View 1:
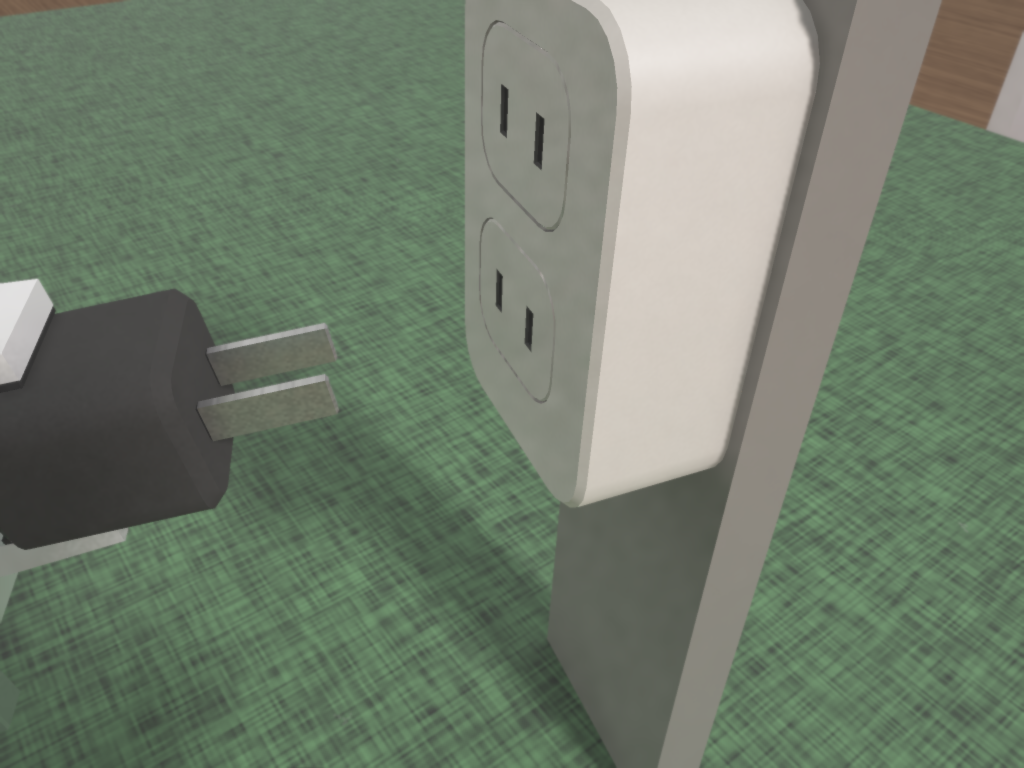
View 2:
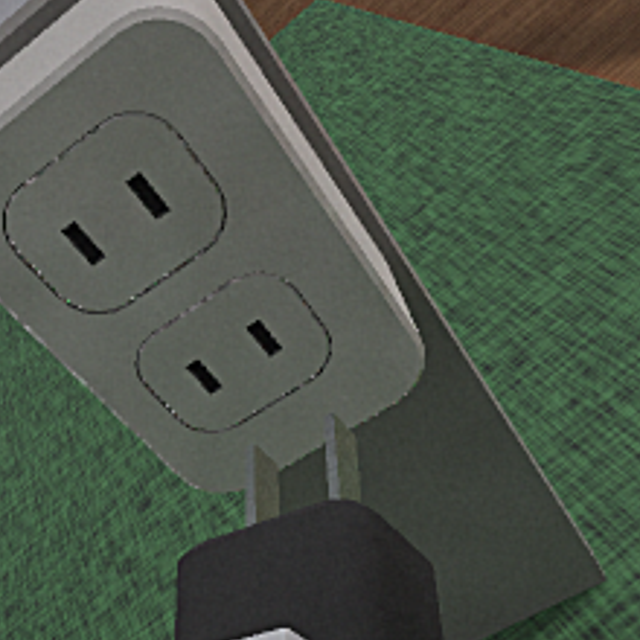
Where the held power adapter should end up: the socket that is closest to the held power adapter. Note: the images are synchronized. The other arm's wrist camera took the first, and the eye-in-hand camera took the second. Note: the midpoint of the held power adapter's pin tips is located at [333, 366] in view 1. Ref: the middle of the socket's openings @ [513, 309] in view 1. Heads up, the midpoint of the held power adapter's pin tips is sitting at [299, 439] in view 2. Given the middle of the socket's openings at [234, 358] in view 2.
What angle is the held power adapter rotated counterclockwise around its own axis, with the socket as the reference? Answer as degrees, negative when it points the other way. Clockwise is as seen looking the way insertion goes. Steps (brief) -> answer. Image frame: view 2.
Across its leading end, its midline runs from [257, 455] to [344, 422]
Matched to the socket, that would run from [257, 455] to [344, 422]
So it's rolled about 0°
Answer: 0

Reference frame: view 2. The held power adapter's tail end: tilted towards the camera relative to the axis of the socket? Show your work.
Leading end at [299, 439]
20 mm back along its center line: [306, 565]
If it were straight, that would be at [323, 539]
The difference has a component of 27.2 px away from the camera
At about 5.41 px/mm, that's 27.2 / 5.41 = 5.0 mm
Its tail end leans asin(5.0 / 20) = 14° that way, so its leading end points towards the camera
Answer: No

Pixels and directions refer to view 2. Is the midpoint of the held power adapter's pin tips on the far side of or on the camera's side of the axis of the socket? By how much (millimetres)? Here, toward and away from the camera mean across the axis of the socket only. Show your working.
View 2: leading end at [299, 439], socket at [234, 358]
View 1: leading end at [333, 366], socket at [513, 309]
Let g be the gap along the axis, d the offset away from view 2's camera, and s the offset to the right in view 2
s ≈ 7.4 mm
In view 2 it looks 12.7 mm out along the axis: 0.56 g + 0.83 d - 0.03 s = 12.7
In view 1 it looks 27.6 mm out along the axis: 0.94 g + 0.3 d - 0.18 s = 27.6
Solving: g = 32.9 mm, d = -6.6 mm
Answer: 6.6 mm to the camera's side

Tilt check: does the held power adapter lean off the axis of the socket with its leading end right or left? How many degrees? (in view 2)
8° right
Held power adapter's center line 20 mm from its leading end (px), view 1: [198, 395]
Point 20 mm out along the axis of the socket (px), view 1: [400, 332]
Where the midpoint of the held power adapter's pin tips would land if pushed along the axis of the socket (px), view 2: [270, 315]
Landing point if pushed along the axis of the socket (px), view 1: [538, 323]

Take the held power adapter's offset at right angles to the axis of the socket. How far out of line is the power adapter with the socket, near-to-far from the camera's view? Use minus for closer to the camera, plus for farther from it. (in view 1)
-9.6 mm

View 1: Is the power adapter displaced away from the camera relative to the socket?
No
